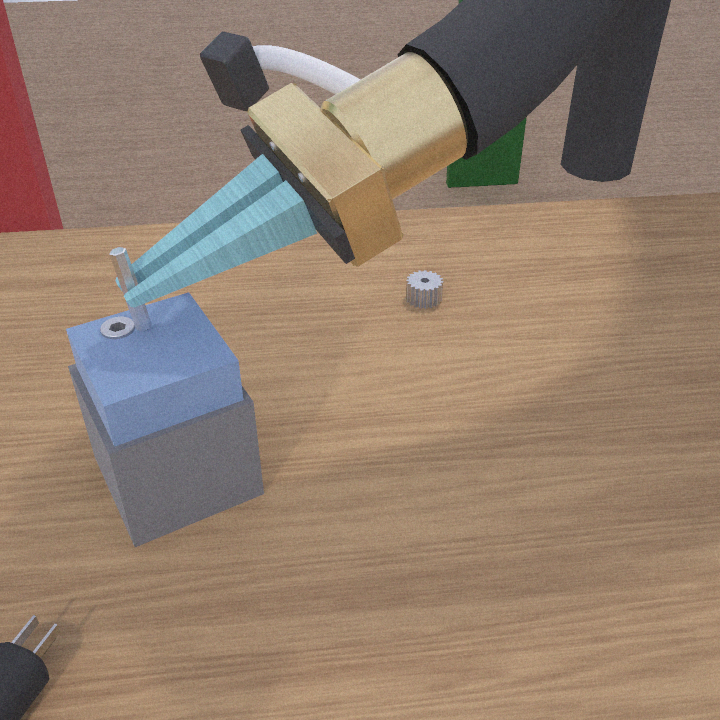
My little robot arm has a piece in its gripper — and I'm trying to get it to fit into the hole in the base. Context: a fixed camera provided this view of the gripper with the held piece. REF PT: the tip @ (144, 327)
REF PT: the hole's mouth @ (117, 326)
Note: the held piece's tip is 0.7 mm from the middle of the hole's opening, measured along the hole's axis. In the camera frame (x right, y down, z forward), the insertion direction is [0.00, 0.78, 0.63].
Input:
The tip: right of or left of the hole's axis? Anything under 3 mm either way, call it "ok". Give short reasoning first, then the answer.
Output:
Tip at (144, 327), hole at (117, 326)
Gap along the axis ≈ 0.7 mm
Pushed straight in, it lands at (144, 328)
Its miss has a component of 26.1 px right
Scale that way ≈ 1.9 px/mm
Offset = 26.1 / 1.9 = 13.7 mm
Answer: Right
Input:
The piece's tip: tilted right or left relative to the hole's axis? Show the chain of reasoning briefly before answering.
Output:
Tip at (144, 327)
30 mm back along its center line: (127, 280)
If it were straight, that would be at (134, 281)
The difference has a component of 6.4 px left
At about 1.98 px/mm, that's 6.4 / 1.98 = 3.2 mm
Its rear end leans asin(3.2 / 30) = 6° that way, so its tip points right
Answer: Right
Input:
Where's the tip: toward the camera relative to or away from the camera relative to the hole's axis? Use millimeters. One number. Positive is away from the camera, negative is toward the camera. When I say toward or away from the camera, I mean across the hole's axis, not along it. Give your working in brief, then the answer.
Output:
Tip at (144, 327), hole at (117, 326)
Gap along the axis ≈ 0.7 mm
Pushed straight in, it lands at (144, 328)
Its miss has a component of 8.1 px toward the camera
Scale that way ≈ 1.06 px/mm
Offset = 8.1 / 1.06 = 7.6 mm
Answer: -7.6
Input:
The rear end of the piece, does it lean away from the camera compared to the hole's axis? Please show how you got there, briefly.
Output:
If it were straight, the piece would be seen about 55° from end-on
It's seen about 60° from end-on
Its rear end leans 60 - 55 = 5° away from the camera, so its tip points toward the camera
Answer: Yes
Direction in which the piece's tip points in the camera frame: [0.14, 0.80, 0.58]
